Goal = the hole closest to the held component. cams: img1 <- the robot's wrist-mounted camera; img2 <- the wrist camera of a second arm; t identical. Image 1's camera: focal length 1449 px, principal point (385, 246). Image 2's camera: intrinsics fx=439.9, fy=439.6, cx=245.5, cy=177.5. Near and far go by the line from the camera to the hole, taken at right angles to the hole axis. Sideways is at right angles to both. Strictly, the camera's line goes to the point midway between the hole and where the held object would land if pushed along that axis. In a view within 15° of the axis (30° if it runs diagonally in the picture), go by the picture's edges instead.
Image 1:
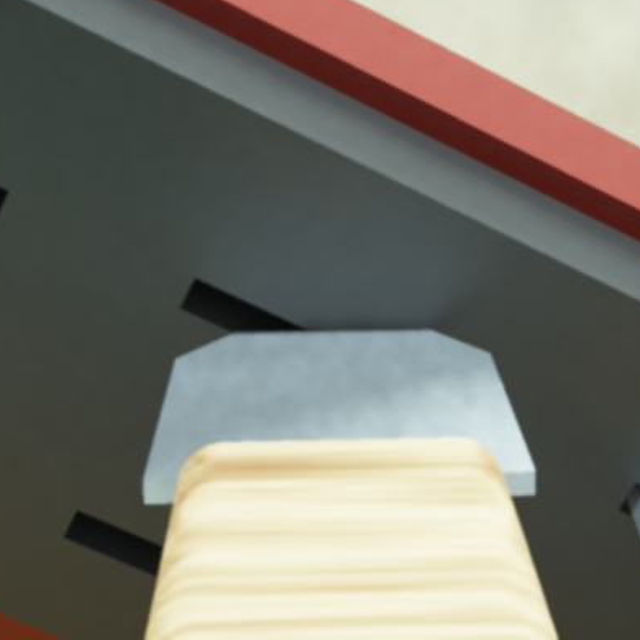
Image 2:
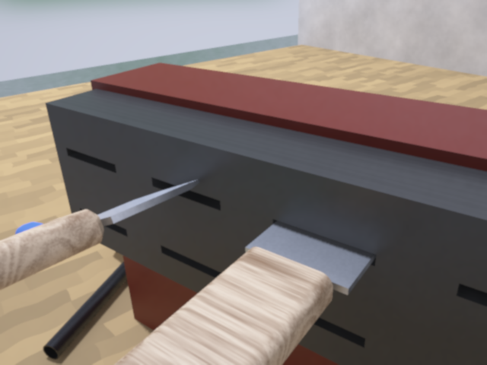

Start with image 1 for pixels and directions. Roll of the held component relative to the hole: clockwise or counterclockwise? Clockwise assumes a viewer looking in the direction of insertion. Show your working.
Across its tip, its midline runs from (235, 337) to (428, 333)
Matched to the hole, that would run from (245, 294) to (417, 375)
So it's rolled about 27° counterclockwise
=> counterclockwise

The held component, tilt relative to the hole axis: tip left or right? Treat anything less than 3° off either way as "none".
none

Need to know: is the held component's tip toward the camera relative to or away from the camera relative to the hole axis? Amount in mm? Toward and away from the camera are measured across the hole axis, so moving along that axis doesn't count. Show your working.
Image 1: tip at (332, 335), hole at (327, 357)
Image 2: tip at (180, 186), hole at (184, 193)
Let g be the gap along the axis, d the offset away from image 1's camera, and s the offset to the right in image 1
s ≈ 0.3 mm
In image 1 it looks -1.9 mm out along the axis: 0.41 g + 0.91 d = -1.9
In image 2 it looks -0.1 mm out along the axis: 0.79 g + 0.12 d - 0.61 s = -0.1
Solving: g = 0.5 mm, d = -2.3 mm
=> toward, 2.3 mm

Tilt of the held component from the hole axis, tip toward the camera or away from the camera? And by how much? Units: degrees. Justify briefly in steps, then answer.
If it were straight, the held component would be seen about 23° from end-on
It's seen about 18° from end-on
Its back end leans 23 - 18 = 5° toward the camera, so its tip points away from the camera
=> away, 5°

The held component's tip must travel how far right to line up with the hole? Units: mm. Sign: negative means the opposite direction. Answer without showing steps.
-0.3
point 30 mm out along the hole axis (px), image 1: (323, 537)
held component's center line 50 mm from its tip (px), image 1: (348, 625)
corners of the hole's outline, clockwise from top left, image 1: (195, 277), (471, 406), (454, 434), (179, 308)
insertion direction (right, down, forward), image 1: [-0.03, -0.33, 0.94]
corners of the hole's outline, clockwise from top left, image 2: (151, 177), (220, 200), (220, 210), (152, 186)
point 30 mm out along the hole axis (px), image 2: (99, 242)
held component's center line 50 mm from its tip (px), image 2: (6, 260)
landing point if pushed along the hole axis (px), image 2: (181, 185)
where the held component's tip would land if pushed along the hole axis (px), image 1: (332, 333)

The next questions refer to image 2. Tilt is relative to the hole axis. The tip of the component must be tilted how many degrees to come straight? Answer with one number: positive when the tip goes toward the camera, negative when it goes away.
+2°

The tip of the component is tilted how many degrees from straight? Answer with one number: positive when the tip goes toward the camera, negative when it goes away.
-2°
